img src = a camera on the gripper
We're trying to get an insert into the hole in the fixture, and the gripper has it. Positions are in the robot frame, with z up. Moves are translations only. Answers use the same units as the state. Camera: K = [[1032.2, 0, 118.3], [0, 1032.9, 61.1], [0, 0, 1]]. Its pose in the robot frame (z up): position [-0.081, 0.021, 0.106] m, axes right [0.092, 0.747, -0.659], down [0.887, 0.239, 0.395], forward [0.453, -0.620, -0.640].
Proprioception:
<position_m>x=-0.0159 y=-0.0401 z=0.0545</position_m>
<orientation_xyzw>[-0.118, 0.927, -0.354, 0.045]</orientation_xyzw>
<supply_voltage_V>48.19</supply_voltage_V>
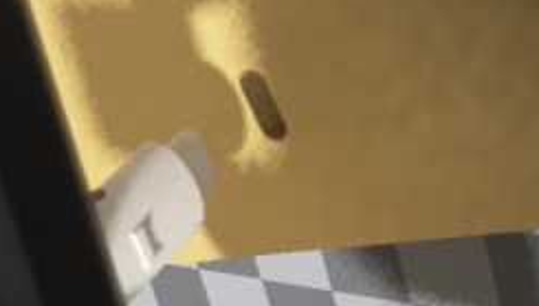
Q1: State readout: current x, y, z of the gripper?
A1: x=-0.0159 y=-0.0401 z=0.0545
